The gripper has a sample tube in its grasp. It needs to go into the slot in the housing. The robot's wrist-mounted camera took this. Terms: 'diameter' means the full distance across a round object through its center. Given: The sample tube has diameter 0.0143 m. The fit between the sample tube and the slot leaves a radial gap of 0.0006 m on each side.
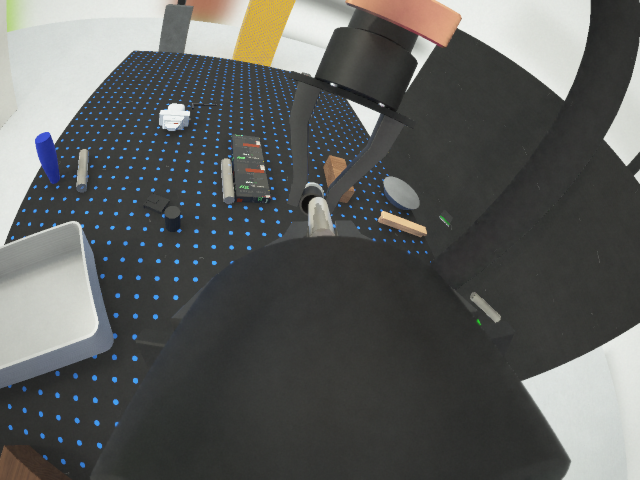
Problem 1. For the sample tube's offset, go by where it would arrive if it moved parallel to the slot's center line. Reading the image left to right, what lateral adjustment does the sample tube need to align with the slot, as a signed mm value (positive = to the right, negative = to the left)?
-5 mm
